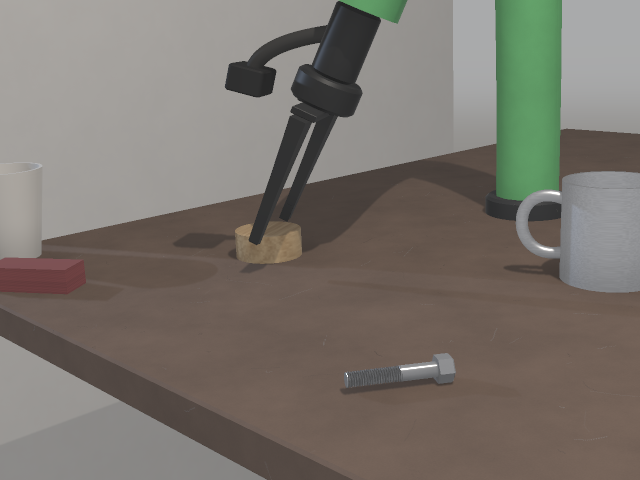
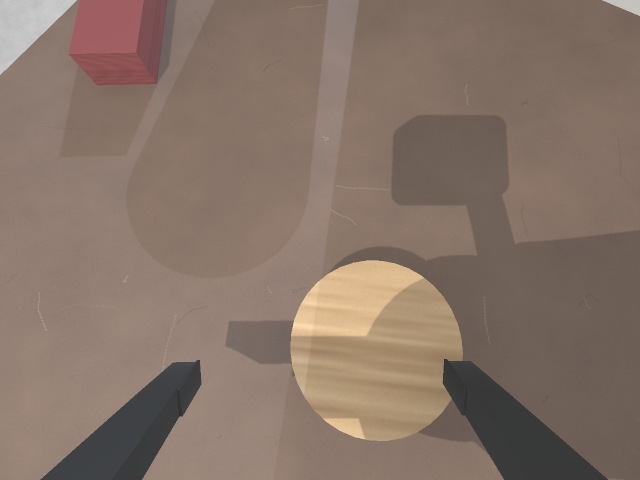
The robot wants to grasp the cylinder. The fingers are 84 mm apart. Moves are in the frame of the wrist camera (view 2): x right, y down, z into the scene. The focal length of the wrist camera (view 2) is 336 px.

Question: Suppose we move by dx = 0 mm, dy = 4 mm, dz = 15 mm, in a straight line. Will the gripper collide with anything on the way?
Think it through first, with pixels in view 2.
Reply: Path of the gripper's tip: [321, 371] to [321, 366]
Height above the table: 29 mm to 14 mm
After 3 mm, a finger hits the cylinder at [440, 381].
Answer: Yes.

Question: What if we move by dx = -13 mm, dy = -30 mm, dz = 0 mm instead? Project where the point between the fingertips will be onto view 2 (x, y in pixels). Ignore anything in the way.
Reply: [285, 284]
